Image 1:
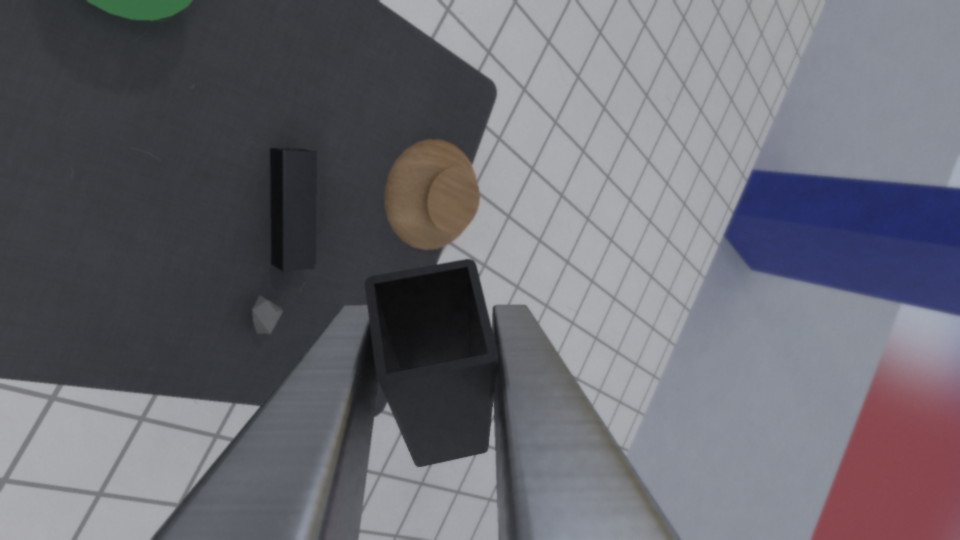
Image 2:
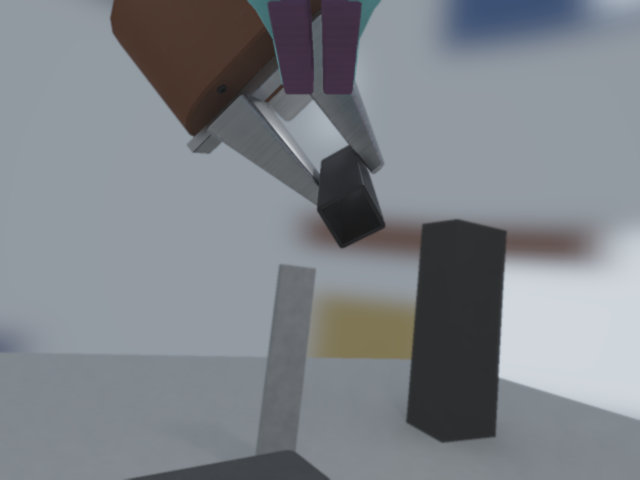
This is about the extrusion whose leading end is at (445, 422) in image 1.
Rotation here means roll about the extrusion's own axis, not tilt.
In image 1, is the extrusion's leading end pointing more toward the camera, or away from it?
away
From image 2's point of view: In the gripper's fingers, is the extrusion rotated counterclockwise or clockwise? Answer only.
clockwise
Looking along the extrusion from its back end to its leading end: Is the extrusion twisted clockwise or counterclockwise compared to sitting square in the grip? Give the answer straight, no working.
counterclockwise
